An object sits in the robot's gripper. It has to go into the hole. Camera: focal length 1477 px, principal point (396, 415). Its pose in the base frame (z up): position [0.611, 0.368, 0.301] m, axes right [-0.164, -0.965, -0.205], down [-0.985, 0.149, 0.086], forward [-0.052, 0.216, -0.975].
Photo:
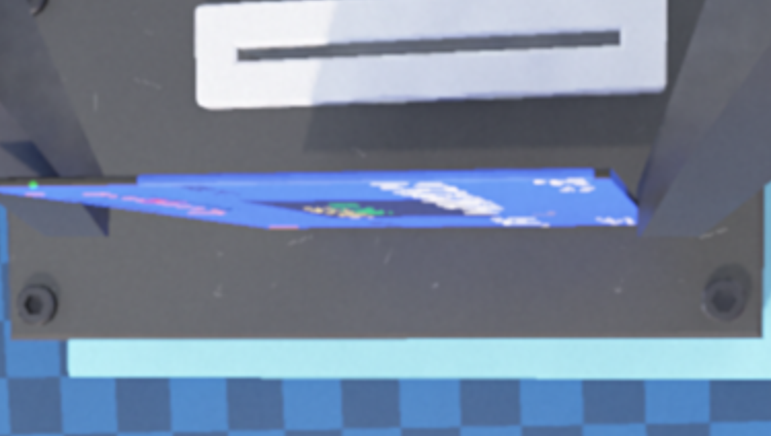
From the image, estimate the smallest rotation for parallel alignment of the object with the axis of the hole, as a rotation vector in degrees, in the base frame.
[0, 0, 0]
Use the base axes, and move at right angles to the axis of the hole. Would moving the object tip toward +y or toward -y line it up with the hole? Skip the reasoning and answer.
+y
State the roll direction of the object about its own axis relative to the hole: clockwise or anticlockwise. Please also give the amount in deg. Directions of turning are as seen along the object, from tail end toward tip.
Clockwise, 1°
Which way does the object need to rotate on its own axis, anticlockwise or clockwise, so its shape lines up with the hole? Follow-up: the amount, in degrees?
Anticlockwise, 1°
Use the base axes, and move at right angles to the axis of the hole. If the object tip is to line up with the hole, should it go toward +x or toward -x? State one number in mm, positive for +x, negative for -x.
25.5
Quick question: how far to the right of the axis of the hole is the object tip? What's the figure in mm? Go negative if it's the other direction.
5.4
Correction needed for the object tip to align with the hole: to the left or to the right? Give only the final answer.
Left
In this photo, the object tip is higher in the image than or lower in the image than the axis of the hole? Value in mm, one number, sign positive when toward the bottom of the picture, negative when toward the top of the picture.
25.0
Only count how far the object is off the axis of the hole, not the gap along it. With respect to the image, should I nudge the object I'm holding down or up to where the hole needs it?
up
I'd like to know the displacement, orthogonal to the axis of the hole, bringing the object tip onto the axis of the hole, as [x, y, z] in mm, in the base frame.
[25.5, 1.1, 0.0]
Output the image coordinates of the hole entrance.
(422, 45)
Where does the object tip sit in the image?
(454, 222)
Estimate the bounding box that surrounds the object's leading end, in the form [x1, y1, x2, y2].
[276, 217, 641, 227]
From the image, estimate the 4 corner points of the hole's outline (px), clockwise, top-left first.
(236, 46), (619, 29), (619, 45), (237, 61)
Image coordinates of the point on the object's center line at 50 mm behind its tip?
(375, 202)
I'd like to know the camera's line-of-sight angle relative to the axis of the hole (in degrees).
14°
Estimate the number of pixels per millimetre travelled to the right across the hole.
7.0
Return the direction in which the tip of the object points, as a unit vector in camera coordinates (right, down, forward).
[0.21, -0.09, 0.97]
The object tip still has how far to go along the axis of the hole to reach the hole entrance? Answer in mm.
Unclear when looking along the axis: probably 0 to 11 mm. A look from the side would help.
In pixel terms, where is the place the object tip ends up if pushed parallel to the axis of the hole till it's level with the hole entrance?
(459, 223)
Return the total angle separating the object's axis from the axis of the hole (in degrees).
0°
